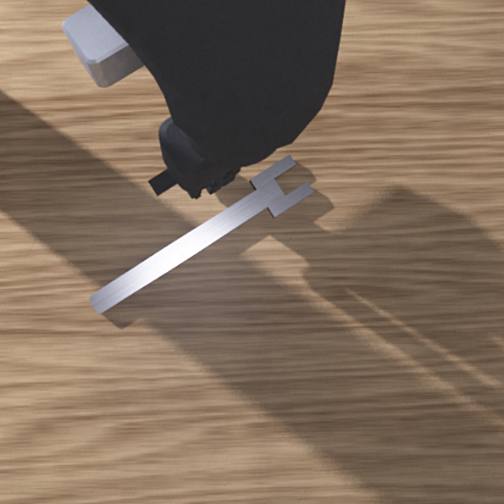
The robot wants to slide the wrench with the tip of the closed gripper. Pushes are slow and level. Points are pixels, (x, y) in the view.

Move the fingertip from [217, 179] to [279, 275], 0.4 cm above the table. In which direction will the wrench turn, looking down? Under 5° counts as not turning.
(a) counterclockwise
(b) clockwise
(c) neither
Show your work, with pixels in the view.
In the view, it goes mostly down.
The center of mass is at [207, 233].
The push's line passes right of the center of mass.
Pushing down, right of the center of mass, turns it clockwise.
Answer: b
